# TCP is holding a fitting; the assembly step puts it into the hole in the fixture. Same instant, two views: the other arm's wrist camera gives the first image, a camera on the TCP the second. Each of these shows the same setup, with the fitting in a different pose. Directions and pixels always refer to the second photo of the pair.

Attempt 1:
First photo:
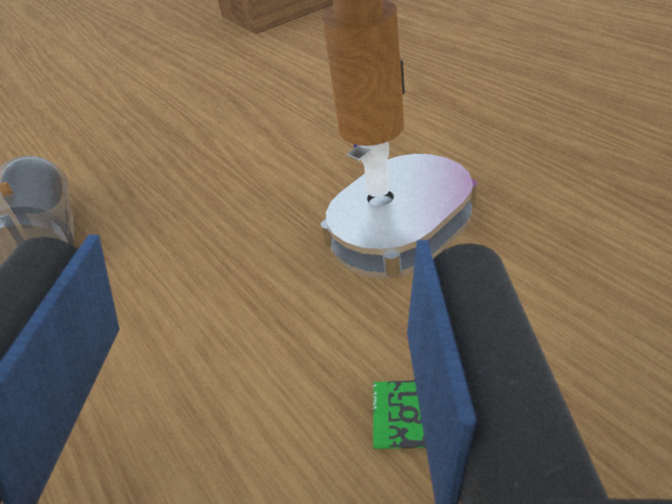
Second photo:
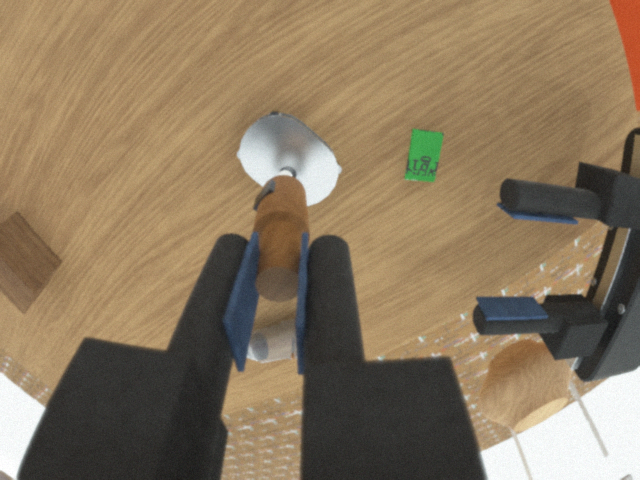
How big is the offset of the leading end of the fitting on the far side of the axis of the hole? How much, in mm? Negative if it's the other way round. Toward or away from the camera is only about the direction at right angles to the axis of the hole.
+0.7
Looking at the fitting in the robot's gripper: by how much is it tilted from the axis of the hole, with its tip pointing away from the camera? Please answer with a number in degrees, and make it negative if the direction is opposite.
+1
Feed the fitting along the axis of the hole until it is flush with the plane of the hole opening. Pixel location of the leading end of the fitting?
[285, 175]
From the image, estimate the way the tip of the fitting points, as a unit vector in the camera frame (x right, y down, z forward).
[-0.08, -0.52, 0.85]

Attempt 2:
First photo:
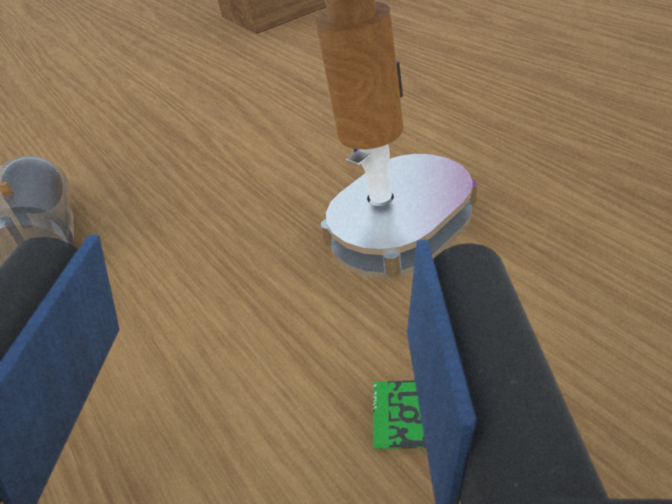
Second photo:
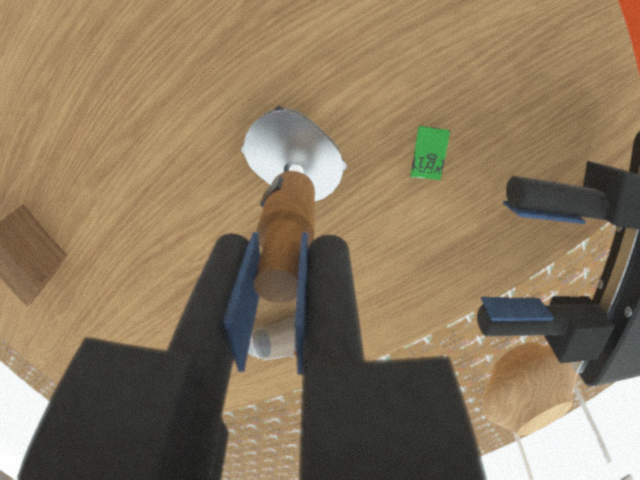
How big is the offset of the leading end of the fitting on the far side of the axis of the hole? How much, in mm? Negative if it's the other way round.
-0.6
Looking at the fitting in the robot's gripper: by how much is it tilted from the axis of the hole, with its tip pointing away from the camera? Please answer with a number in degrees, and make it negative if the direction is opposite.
-2
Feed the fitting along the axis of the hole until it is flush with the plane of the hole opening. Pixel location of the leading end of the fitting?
[296, 169]
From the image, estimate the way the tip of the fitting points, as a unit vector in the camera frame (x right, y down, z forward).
[0.00, -0.56, 0.83]

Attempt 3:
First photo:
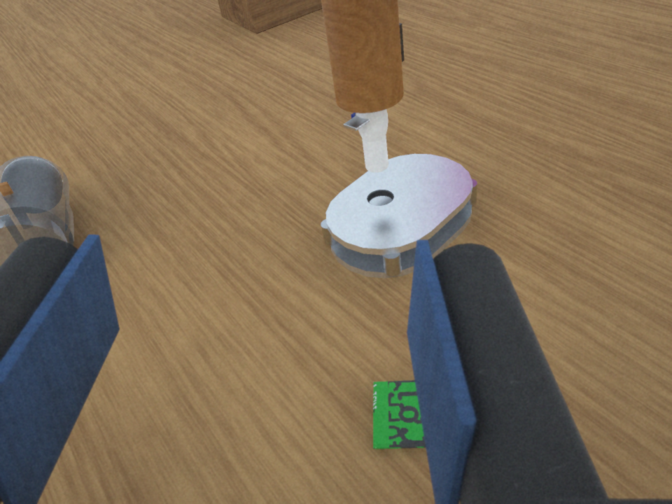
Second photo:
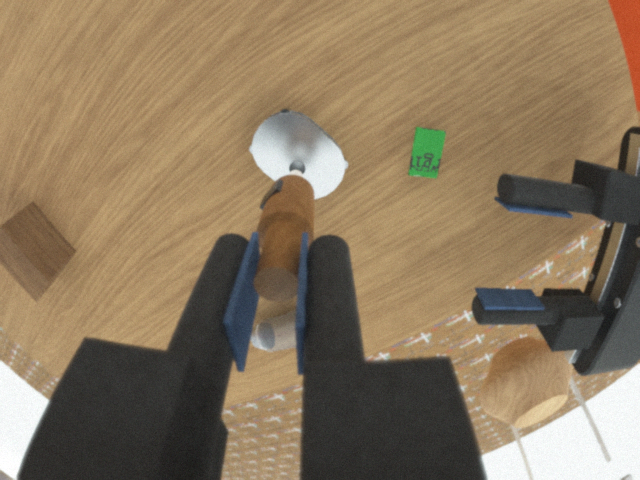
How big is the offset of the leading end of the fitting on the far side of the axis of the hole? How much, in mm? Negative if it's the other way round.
0.0
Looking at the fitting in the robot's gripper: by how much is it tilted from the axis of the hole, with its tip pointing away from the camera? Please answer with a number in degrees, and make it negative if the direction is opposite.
0
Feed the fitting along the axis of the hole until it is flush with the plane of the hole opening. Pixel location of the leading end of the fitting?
[297, 168]
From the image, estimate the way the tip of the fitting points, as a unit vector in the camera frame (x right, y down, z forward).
[-0.01, -0.53, 0.85]
